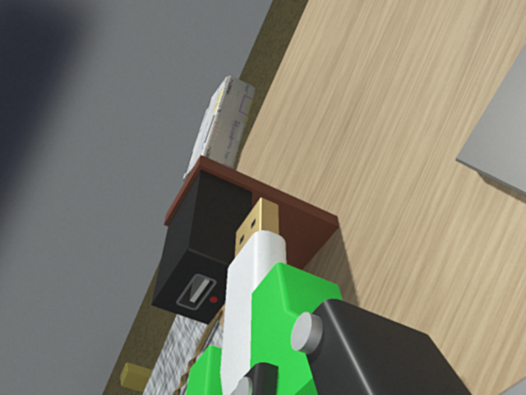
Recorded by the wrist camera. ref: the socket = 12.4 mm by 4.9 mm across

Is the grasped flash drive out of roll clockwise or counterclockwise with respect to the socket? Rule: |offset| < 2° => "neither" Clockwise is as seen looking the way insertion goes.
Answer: neither
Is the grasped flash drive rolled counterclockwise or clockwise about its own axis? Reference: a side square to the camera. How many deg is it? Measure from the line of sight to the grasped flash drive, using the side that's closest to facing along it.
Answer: Clockwise, 28.0°
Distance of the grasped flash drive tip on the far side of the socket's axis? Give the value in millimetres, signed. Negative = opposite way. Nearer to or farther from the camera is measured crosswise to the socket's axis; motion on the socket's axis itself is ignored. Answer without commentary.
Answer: -31
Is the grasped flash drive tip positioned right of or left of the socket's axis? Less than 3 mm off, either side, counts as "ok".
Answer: Right
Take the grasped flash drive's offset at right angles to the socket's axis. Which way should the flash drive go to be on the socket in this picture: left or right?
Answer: left
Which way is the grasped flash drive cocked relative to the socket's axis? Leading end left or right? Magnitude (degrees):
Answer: 0.0°
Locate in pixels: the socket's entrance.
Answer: [196, 292]
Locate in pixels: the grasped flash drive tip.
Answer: [256, 218]
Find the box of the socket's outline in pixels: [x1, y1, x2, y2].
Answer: [178, 275, 214, 308]
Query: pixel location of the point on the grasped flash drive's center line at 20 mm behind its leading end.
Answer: [255, 284]
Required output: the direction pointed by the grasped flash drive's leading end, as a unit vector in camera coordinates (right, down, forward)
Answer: [0.00, -0.62, 0.79]
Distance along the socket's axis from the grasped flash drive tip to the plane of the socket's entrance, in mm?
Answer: 4 mm
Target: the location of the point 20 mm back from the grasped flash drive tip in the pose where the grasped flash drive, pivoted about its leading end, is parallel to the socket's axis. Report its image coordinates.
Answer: [255, 284]
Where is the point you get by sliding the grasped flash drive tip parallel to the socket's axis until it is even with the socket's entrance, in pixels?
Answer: [257, 207]
